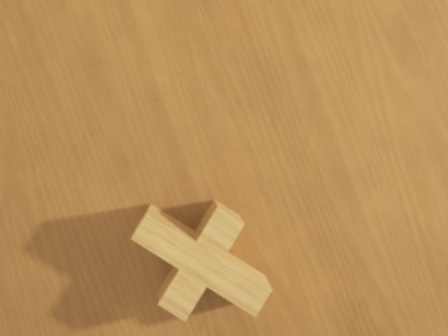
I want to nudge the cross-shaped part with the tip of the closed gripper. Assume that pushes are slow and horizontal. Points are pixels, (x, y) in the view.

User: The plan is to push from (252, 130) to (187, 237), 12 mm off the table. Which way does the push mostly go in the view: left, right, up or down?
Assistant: down

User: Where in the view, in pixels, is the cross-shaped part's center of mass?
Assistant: (200, 257)

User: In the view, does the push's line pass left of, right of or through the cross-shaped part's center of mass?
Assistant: Left of it

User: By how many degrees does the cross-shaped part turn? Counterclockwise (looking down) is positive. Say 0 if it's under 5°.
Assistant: 23
